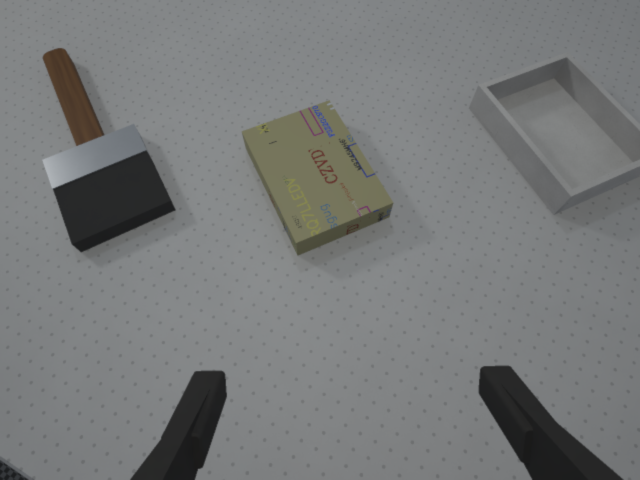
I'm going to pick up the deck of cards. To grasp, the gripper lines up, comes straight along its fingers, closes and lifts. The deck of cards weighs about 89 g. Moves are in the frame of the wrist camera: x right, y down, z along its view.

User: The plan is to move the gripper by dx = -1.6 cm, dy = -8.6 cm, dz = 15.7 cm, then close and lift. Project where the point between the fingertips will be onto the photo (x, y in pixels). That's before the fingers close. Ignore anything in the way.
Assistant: [311, 177]

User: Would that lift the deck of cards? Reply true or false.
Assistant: false

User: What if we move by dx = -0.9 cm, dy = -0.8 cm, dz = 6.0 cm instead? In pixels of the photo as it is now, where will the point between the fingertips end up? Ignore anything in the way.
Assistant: [322, 321]

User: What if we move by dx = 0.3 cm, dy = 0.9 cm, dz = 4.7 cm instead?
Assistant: [352, 368]
